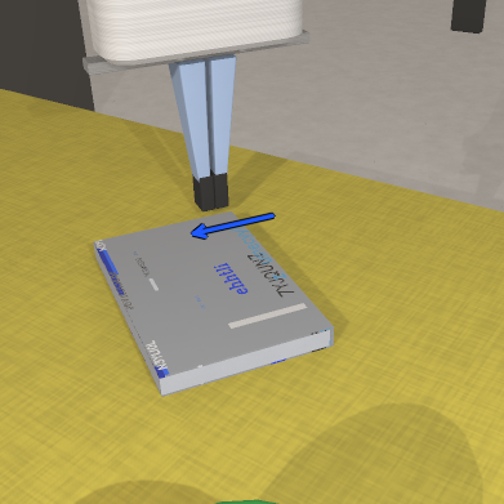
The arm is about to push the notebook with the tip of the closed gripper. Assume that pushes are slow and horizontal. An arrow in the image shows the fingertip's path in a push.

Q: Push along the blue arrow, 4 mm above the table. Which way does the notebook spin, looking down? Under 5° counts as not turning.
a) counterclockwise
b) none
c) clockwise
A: a
